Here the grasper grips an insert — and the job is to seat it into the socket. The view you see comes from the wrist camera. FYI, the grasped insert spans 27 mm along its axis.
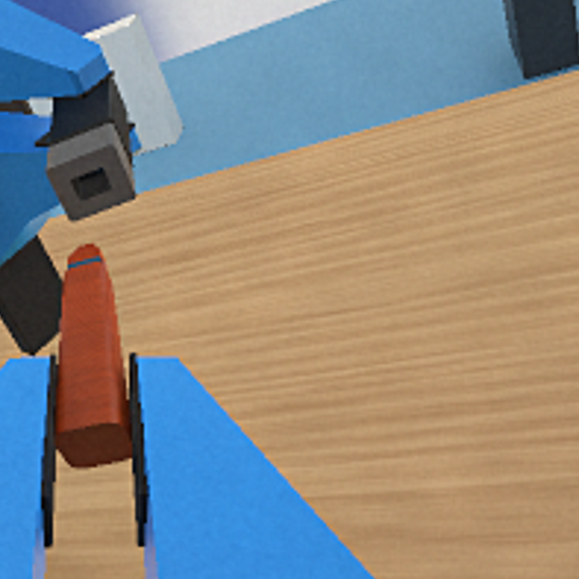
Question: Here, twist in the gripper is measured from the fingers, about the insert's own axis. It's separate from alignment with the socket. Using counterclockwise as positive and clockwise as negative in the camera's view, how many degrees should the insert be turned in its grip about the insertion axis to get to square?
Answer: -18°
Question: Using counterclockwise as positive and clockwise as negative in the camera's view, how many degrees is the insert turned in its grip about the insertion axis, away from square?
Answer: +18°
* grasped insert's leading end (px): (87, 247)
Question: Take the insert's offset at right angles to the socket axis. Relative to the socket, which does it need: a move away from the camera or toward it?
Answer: toward
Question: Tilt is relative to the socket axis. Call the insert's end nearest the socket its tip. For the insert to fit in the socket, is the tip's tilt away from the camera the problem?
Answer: No
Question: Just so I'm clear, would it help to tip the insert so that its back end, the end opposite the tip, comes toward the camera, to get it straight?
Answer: Yes
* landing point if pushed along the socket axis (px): (87, 219)
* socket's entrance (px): (91, 184)
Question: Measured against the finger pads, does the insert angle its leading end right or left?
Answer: left
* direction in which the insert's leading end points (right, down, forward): [-0.04, -0.72, 0.69]
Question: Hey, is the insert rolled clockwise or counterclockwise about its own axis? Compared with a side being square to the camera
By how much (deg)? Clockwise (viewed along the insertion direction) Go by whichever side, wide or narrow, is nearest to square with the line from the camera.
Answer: 17° counterclockwise
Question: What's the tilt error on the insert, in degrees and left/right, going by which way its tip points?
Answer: 2° left
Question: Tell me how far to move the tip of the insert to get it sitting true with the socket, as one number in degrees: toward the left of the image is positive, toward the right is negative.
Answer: -2°
